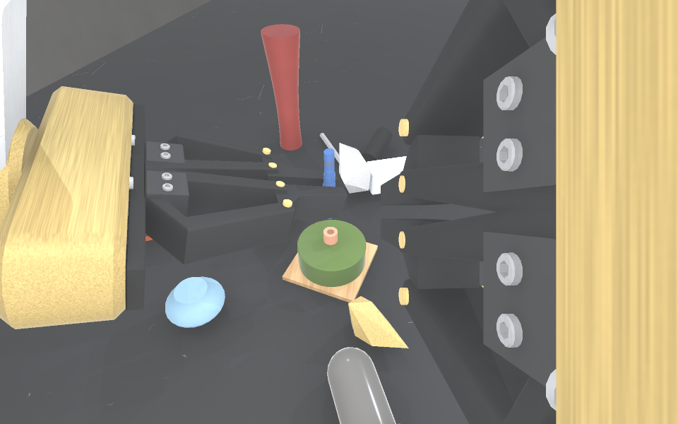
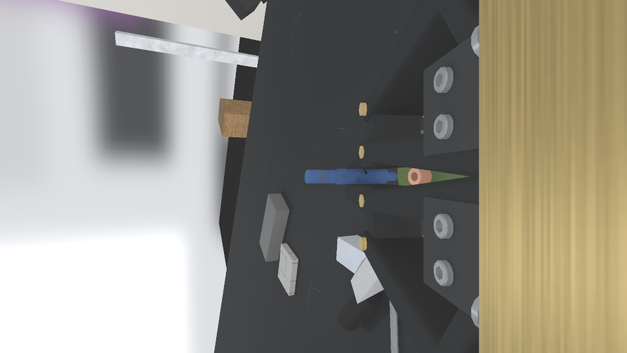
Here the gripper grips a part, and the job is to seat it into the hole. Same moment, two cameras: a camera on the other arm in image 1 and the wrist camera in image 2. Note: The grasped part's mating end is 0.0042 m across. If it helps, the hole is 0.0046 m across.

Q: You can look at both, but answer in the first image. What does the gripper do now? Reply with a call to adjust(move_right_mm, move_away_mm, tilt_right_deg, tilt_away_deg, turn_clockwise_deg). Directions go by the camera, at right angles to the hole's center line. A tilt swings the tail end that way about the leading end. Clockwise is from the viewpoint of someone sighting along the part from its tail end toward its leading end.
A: adjust(0.2, 0.1, 0, 0, 0)
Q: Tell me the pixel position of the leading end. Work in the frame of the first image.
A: (330, 216)
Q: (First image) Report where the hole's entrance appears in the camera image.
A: (330, 231)
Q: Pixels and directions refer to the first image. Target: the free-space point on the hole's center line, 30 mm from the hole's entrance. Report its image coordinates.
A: (329, 195)
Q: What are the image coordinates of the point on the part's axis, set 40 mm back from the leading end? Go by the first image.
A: (329, 163)
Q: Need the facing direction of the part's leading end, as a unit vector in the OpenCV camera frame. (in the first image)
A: [0.00, 0.73, 0.68]
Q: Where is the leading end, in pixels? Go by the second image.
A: (394, 176)
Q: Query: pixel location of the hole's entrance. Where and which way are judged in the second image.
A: (414, 176)
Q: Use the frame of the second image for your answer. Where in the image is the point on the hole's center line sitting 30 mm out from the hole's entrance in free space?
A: (366, 176)
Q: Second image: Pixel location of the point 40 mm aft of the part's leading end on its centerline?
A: (323, 176)
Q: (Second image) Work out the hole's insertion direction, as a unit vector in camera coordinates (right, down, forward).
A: [0.90, 0.00, 0.43]
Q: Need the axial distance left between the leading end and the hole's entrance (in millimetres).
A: 13.2 mm
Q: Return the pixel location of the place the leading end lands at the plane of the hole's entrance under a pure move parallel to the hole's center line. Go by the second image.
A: (414, 176)
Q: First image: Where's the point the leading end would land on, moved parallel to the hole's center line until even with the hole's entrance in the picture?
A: (330, 231)
